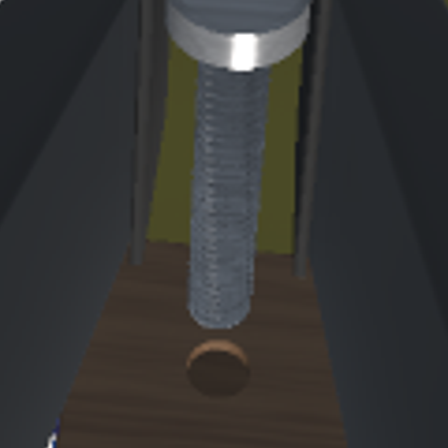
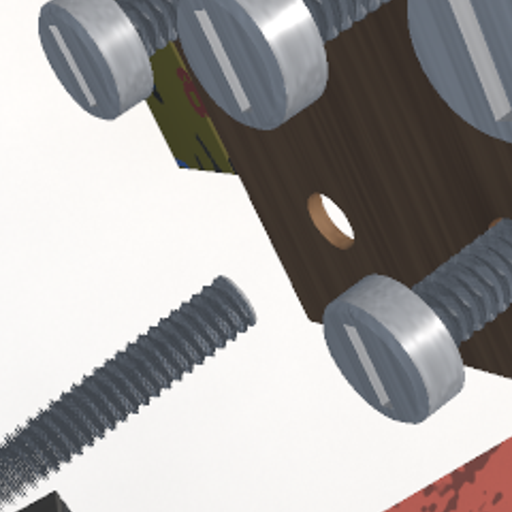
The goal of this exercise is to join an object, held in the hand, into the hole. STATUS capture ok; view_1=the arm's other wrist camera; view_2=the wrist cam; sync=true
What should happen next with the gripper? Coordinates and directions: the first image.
Swing the object's rear end 2.8° to the right and 3.9° nearer to the camera, pivoting on its tip. Shift the object 0.9 mm to the right. Then slide it straight in.
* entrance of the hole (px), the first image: (218, 369)
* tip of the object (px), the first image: (219, 305)
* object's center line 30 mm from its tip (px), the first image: (232, 92)
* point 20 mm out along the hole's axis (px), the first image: (235, 261)
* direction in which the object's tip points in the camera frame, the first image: [-0.07, 0.69, 0.72]
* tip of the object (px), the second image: (238, 299)
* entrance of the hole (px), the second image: (330, 221)
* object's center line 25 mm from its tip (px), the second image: (27, 456)
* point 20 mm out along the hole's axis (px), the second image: (170, 338)
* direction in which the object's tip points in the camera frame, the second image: [0.79, -0.59, 0.14]
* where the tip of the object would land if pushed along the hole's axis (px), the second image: (334, 229)
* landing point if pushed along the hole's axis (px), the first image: (210, 368)
